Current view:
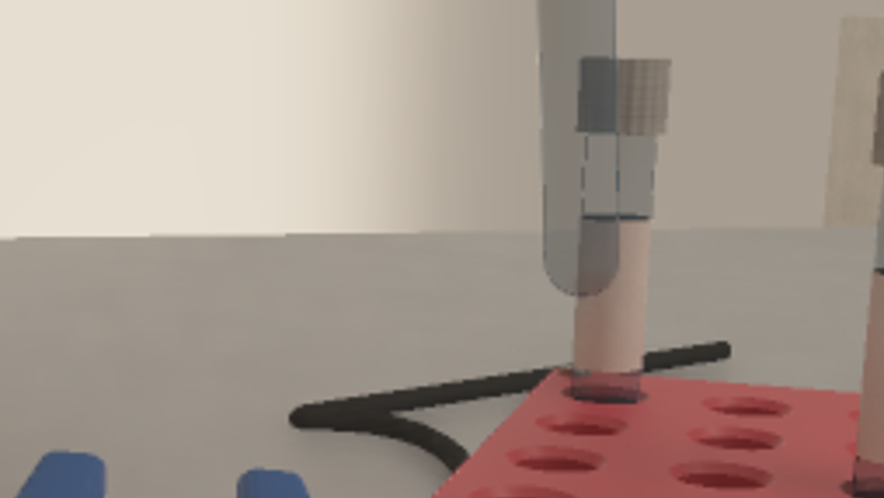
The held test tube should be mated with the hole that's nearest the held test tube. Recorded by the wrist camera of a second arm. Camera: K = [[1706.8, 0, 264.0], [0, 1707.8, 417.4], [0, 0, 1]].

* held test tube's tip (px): (582, 296)
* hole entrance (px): (582, 424)
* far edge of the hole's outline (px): (583, 415)
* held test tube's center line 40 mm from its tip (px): (577, 55)
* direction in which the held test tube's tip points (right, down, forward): [0.07, 0.97, 0.25]
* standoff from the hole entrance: 21.9 mm
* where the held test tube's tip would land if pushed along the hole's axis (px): (575, 422)
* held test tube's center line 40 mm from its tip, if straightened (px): (596, 54)

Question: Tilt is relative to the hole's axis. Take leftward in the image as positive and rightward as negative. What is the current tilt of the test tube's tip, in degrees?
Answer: -4.3°

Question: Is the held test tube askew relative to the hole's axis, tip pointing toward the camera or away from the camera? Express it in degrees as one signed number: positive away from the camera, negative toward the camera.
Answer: 1.9

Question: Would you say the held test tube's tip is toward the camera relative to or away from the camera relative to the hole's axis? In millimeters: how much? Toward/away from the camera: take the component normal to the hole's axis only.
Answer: Unclear from this view: somewhere between 3.0 mm toward and 8.0 mm away. I'd look again from closer, or from another side.
